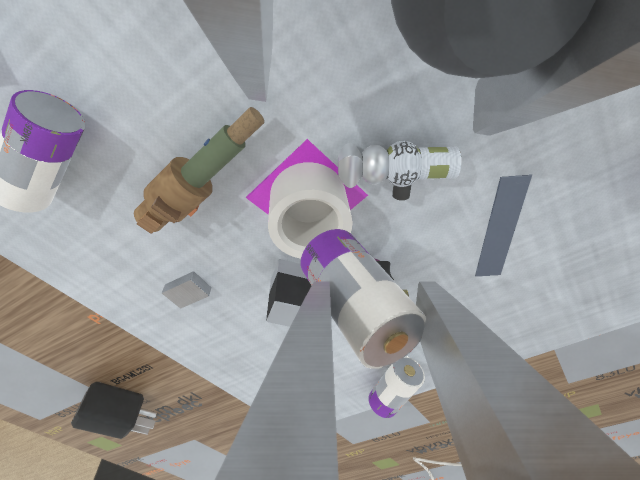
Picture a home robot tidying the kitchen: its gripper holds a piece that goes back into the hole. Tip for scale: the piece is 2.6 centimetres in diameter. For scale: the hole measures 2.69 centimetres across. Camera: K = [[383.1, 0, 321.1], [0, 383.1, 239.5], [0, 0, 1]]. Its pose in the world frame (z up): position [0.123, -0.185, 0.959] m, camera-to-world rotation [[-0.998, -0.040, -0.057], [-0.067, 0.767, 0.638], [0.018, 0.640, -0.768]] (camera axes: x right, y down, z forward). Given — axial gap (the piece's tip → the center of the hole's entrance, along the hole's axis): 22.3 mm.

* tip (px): [328, 254]
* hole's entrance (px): [310, 226]
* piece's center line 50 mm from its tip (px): [394, 341]
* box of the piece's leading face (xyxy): [300, 228, 355, 279]
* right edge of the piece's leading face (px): [355, 245]
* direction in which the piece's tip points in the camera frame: [-0.42, -0.53, 0.74]
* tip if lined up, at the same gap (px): [312, 257]
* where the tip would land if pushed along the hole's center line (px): [324, 224]
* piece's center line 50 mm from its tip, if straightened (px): [341, 354]
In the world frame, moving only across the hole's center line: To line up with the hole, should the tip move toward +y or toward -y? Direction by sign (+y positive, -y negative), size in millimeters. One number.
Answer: +1.2
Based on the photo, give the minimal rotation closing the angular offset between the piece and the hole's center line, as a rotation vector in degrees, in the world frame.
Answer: [-2, 21, 1]
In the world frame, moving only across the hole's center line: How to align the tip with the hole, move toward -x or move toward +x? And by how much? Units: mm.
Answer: +x, 6.6 mm
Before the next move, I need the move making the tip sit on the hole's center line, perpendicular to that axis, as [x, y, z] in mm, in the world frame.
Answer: [6.6, 1.2, 0.4]
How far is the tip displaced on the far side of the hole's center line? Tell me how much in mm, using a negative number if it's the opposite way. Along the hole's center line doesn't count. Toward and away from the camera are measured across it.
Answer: -0.2
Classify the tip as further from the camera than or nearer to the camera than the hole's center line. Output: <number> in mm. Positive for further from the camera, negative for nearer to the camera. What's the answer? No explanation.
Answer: -0.2
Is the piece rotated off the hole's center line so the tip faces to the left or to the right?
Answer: left
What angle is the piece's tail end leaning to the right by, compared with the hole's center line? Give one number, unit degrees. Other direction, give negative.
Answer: +21
